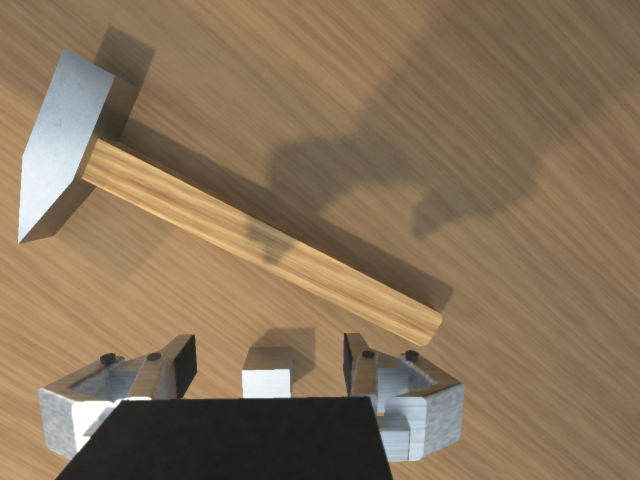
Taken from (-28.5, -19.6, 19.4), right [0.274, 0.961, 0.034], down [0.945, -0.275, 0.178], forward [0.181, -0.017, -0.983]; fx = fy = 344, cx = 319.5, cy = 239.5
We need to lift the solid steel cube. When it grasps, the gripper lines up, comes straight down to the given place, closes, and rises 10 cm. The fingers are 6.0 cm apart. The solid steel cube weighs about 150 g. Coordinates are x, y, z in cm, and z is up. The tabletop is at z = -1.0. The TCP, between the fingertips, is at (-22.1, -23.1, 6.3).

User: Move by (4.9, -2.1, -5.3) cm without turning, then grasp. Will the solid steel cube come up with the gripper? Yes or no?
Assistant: Yes

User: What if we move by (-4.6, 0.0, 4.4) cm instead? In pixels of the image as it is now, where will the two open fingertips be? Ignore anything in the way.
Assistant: (81, 278) and (314, 277)

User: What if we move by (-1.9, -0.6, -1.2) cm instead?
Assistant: (177, 303) and (316, 302)

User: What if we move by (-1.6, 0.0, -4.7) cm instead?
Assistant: (214, 281) and (326, 281)

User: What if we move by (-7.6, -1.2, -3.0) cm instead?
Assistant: (136, 179) and (269, 180)
